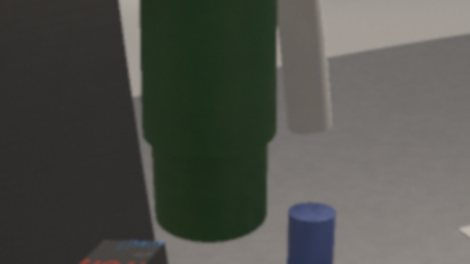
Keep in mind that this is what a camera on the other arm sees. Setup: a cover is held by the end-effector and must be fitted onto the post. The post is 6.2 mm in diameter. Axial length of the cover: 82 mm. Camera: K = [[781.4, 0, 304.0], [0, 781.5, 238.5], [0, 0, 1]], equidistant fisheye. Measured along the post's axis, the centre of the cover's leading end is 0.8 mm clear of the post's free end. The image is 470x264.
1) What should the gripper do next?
Tilt the cover's rear end 6° farther from the camera, pivoting on its leading end. Move the cover 12.7 mm right and 3.3 mm farther from the camera. Then guide it straight on.
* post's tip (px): (312,211)
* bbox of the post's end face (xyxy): [288, 202, 335, 221]
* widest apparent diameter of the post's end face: 48 px
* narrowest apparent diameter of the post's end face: 19 px
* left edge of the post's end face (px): (288,211)
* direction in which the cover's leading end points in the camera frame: [-0.04, 0.86, 0.51]
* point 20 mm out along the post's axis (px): (317,57)
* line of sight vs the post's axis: 67°
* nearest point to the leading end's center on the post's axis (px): (312,205)
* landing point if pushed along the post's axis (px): (211,221)
